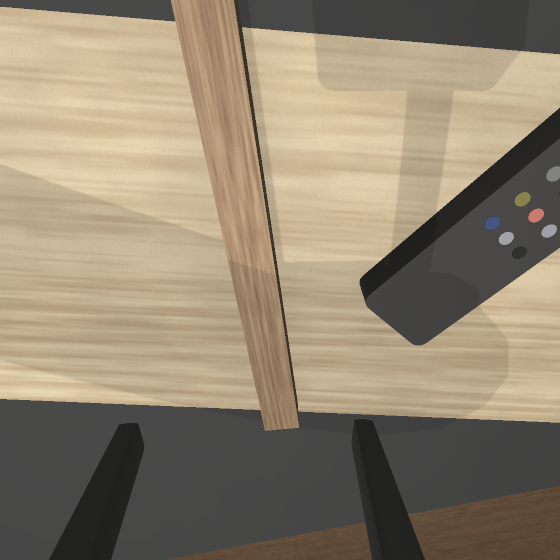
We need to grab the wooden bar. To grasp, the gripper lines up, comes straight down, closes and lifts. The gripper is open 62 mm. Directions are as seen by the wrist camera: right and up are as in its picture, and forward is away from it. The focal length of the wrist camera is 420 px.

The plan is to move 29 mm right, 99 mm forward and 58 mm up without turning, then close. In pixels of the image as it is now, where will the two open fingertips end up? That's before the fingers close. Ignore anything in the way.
(258, 255) and (376, 254)

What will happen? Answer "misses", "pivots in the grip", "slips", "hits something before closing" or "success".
hits something before closing

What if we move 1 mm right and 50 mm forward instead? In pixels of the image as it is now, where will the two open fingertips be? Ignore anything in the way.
(183, 390) and (334, 387)

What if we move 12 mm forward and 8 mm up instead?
(153, 397) and (346, 393)

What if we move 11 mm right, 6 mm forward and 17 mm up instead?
(183, 373) and (384, 370)
